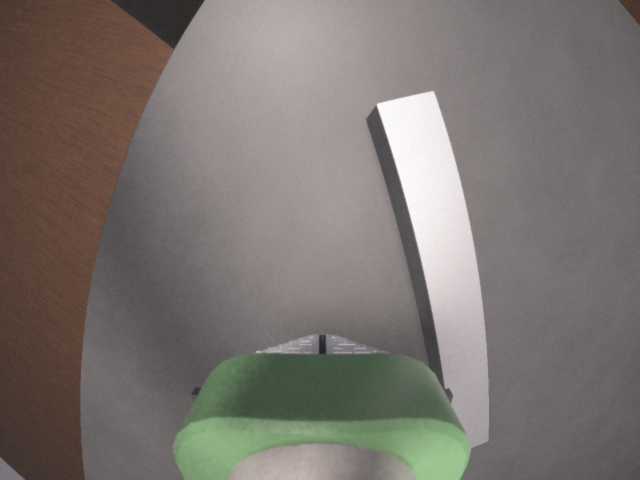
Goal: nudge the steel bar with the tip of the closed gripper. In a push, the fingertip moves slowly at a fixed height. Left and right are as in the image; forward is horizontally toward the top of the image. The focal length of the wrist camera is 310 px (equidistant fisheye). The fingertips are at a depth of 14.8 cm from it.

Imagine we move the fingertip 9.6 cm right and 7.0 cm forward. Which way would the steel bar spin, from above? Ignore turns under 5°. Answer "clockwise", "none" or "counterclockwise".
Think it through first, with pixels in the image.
The push goes from (322, 346) to (515, 209).
In the image, it goes mostly right.
The center of mass is at (447, 307). Projected to the push's height, it's at (442, 301).
The push's line passes above the center of mass.
Pushing right, above the center of mass, turns it clockwise.
Answer: clockwise
